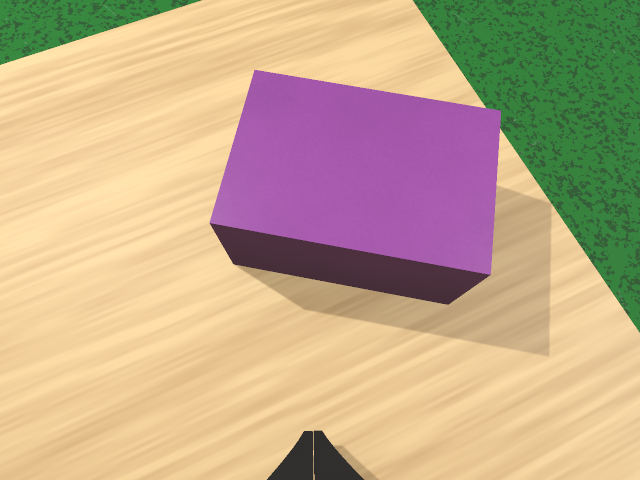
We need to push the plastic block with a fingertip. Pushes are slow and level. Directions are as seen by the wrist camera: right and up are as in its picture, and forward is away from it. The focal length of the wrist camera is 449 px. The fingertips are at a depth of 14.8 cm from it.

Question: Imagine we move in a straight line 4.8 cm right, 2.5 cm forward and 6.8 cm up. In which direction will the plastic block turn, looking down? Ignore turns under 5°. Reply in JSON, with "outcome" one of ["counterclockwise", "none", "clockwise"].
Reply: {"outcome": "counterclockwise"}

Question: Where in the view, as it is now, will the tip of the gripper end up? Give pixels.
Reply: (439, 236)

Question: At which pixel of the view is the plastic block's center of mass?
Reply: (356, 193)

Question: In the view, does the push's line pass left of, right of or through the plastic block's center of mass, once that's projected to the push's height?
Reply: Right of it
